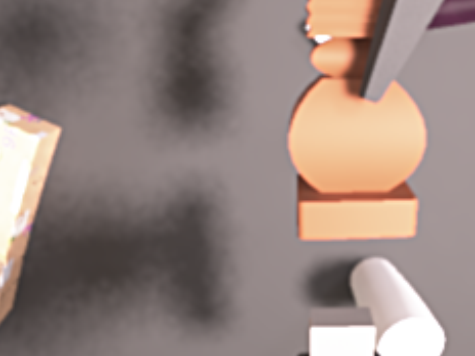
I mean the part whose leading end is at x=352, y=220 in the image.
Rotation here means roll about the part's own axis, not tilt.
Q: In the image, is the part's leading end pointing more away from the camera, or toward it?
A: Away

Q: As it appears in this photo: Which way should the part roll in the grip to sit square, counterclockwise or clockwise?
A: Counterclockwise
